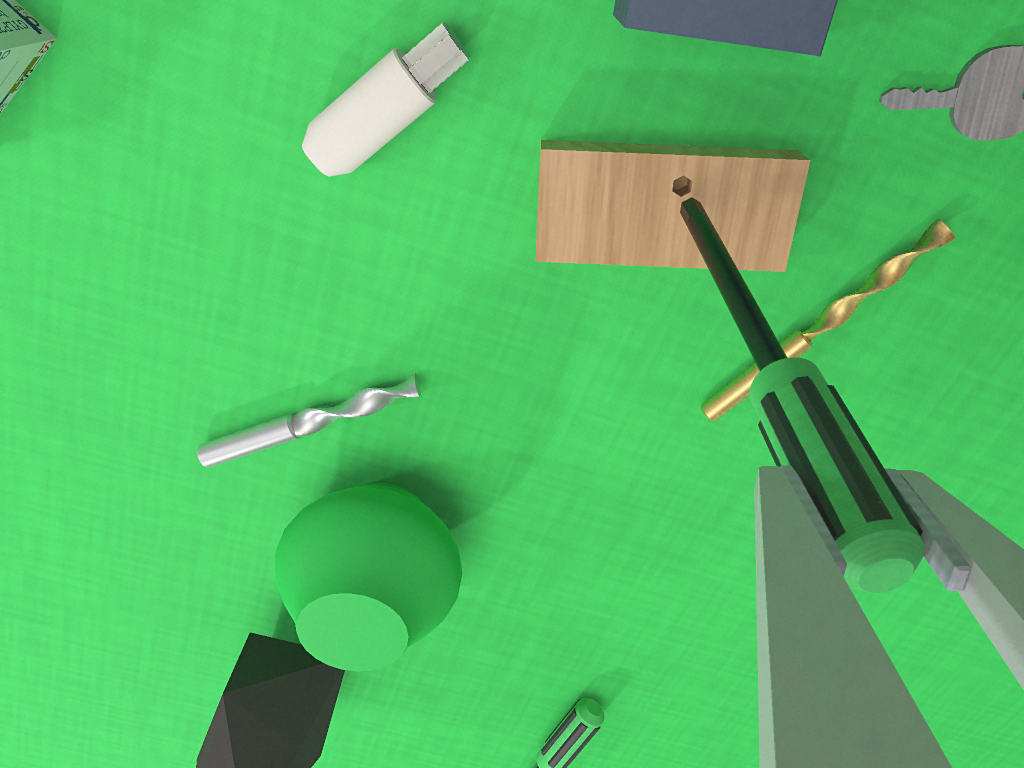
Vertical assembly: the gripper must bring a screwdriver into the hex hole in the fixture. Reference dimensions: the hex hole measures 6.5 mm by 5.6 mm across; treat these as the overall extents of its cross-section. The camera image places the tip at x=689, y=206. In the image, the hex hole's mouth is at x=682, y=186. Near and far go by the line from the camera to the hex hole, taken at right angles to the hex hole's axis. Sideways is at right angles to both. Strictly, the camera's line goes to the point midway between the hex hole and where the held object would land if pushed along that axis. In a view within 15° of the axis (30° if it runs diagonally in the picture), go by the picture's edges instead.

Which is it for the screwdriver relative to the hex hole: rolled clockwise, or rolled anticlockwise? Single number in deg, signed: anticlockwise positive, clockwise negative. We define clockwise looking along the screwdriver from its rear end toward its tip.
1
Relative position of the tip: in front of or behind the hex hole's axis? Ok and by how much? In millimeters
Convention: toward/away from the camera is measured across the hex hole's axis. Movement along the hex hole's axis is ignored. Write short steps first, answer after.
Tip at x=689, y=206, hex hole at x=682, y=186
Gap along the axis ≈ 12.0 mm
Pushed straight in, it lands at x=682, y=194
Its miss has a component of 7.3 px away from the viewer
Scale that way ≈ 3.19 px/mm
Offset = 7.3 / 3.19 = 2.3 mm
=> Behind, 2.3 mm
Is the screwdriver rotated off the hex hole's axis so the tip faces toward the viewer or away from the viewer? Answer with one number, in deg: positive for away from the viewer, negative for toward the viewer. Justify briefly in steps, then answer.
Tip at x=689, y=206
50 mm back along its center line: x=739, y=299
If it were straight, that would be at x=726, y=273
The difference has a component of 30.0 px away from the viewer
At about 3.86 px/mm, that's 30.0 / 3.86 = 7.8 mm
Its rear end leans asin(7.8 / 50) = 9° that way, so its tip points toward the viewer
=> -9
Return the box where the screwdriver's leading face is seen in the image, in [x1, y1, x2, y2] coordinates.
[679, 197, 699, 216]
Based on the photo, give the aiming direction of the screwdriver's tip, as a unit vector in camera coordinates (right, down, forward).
[-0.06, -0.62, 0.78]
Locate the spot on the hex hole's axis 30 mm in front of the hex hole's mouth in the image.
x=700, y=218
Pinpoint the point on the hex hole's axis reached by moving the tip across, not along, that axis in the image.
x=689, y=198
